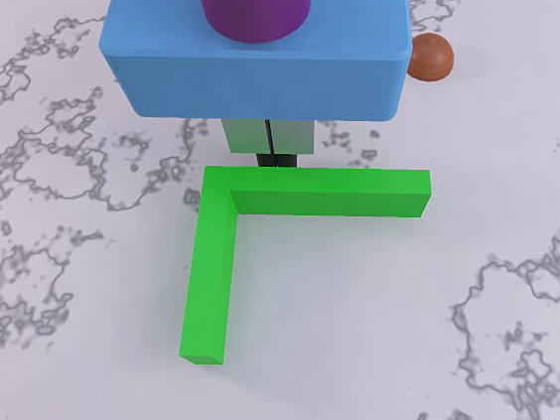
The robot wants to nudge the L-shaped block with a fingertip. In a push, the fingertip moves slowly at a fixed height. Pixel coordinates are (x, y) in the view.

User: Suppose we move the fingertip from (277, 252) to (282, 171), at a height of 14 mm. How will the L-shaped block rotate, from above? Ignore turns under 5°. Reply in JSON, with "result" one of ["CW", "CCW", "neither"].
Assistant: {"result": "neither"}
